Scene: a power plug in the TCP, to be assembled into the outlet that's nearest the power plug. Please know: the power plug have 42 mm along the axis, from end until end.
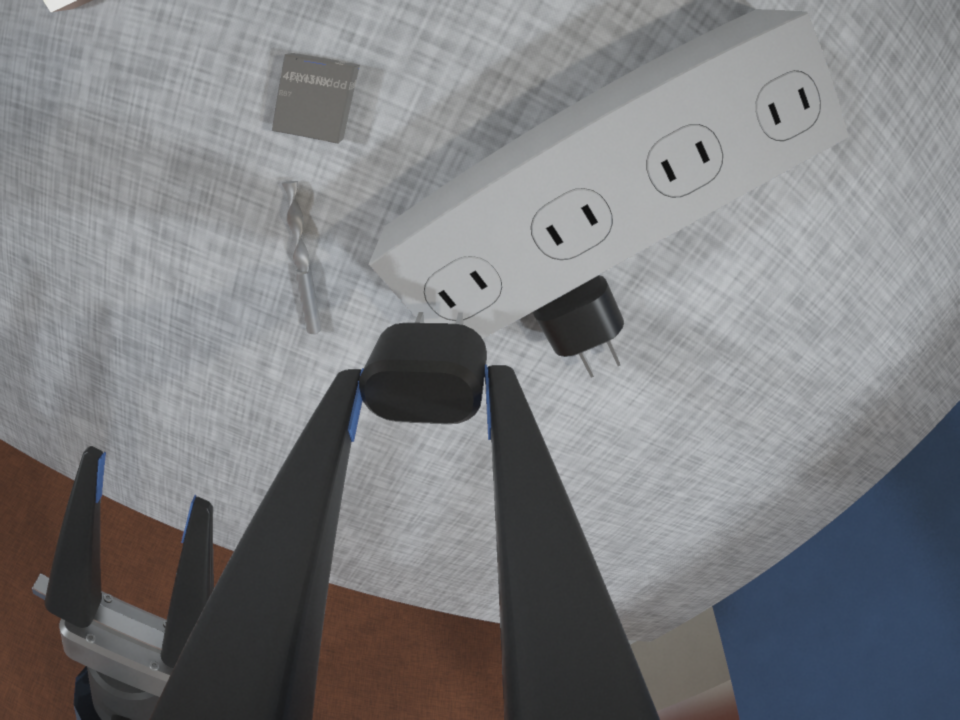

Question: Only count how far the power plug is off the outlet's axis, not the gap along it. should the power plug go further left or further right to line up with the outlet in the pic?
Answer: further right
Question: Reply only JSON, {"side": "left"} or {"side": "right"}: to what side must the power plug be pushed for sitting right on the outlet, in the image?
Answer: {"side": "right"}
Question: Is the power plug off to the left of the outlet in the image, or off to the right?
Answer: It's off to the left.
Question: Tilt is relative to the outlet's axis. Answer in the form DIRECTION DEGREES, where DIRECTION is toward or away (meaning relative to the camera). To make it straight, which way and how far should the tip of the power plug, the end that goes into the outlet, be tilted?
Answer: toward 5
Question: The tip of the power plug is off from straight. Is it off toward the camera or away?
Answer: away
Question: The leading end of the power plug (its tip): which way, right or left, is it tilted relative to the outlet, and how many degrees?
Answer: Right, 5°
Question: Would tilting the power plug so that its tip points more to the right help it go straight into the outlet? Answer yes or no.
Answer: no
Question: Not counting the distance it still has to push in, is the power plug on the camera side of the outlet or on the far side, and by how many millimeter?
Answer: On the far side, 6.9 mm.
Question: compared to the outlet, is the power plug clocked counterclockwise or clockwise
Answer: clockwise
